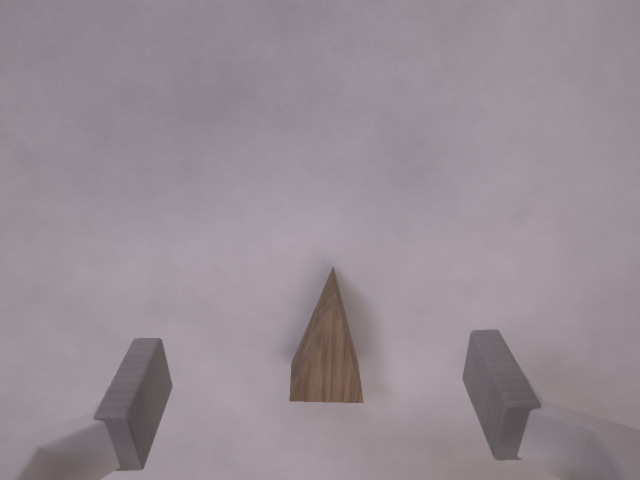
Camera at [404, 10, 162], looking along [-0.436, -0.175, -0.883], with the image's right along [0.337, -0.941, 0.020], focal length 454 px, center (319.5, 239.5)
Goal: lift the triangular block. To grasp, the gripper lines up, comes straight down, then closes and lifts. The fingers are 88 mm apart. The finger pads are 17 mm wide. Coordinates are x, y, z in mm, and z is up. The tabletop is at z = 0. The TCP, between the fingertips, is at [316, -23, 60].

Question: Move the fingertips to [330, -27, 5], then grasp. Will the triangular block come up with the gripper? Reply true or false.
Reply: false

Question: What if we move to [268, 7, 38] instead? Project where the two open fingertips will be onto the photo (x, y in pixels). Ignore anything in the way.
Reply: [78, 392] and [314, 386]

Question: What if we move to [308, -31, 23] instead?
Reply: [212, 313] and [445, 307]

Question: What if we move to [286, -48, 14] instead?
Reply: [244, 350] and [451, 345]

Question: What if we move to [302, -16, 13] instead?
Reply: [176, 299] and [397, 294]
